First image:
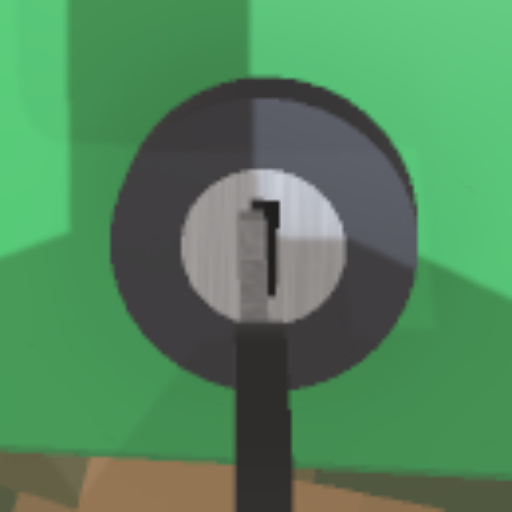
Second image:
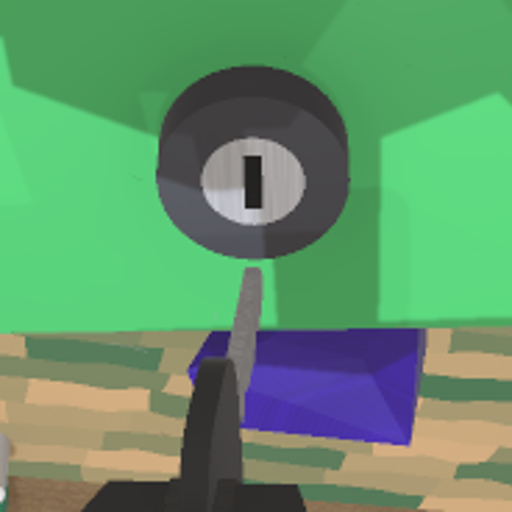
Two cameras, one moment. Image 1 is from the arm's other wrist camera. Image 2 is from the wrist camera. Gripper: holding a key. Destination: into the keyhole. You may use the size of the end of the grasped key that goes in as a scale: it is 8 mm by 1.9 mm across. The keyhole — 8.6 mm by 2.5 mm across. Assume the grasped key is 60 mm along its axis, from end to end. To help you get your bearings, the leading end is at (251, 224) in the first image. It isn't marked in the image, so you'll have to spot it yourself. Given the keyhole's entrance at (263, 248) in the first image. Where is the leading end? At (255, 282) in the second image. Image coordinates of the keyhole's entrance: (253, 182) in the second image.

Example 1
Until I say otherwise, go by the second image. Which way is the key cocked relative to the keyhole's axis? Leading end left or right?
right
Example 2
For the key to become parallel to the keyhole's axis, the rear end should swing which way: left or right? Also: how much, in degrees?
5° right
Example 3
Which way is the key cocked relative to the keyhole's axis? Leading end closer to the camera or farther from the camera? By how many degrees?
9° farther
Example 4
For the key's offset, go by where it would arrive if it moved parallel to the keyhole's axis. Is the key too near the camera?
No
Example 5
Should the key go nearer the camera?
Yes
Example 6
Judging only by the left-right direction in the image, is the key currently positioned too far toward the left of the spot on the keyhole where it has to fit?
No
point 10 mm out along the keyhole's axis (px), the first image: (255, 287)
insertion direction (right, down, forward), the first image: [0.08, -0.25, 0.96]
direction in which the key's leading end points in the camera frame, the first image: [0.00, -0.40, 0.92]
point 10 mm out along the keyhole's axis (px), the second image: (252, 227)
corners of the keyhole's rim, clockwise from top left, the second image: (242, 155), (261, 155), (263, 208), (245, 208)
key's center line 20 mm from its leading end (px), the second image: (239, 365)
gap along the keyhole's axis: 13.4 mm
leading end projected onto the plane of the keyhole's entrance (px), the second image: (257, 220)
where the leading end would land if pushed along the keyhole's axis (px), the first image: (261, 176)
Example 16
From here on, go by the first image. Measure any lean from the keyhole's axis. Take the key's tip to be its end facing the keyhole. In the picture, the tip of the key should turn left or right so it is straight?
right
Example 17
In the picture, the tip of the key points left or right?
left
